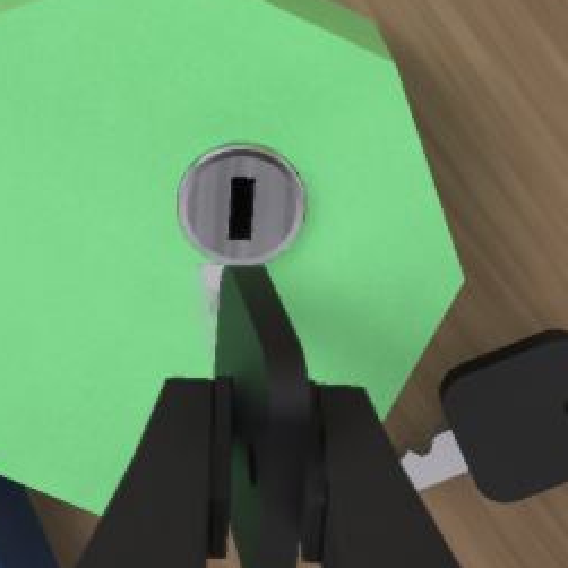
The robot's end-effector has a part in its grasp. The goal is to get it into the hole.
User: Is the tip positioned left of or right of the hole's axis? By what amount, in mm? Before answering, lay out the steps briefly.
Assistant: Tip at (204, 272), hole at (241, 208)
Gap along the axis ≈ 7.7 mm
Pushed straight in, it lands at (206, 247)
Its miss has a component of 33.8 px left
Scale that way ≈ 7.6 px/mm
Offset = 33.8 / 7.6 = 4.4 mm
So: Left, 4.4 mm
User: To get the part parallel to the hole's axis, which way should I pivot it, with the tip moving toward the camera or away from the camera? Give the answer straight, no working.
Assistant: Away
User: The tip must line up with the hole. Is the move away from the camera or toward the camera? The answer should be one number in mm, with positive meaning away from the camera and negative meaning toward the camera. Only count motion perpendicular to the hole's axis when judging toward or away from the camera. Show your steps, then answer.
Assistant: Tip at (204, 272), hole at (241, 208)
Gap along the axis ≈ 7.7 mm
Pushed straight in, it lands at (206, 247)
Its miss has a component of 40.0 px away from the camera
Scale that way ≈ 7.07 px/mm
Offset = 40.0 / 7.07 = 5.7 mm
So: -5.7
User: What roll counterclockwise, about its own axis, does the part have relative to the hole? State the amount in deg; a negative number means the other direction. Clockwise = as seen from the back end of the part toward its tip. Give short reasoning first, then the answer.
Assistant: Across its tip, its midline runs from (193, 272) to (215, 272)
Matched to the hole, that would run from (193, 272) to (215, 272)
So it's rolled about 0°
So: 0
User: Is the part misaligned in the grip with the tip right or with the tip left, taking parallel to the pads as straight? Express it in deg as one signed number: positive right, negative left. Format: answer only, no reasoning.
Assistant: -11
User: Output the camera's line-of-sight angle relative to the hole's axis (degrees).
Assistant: 22°
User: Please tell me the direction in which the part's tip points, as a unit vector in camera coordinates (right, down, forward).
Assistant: [-0.21, -0.29, 0.93]
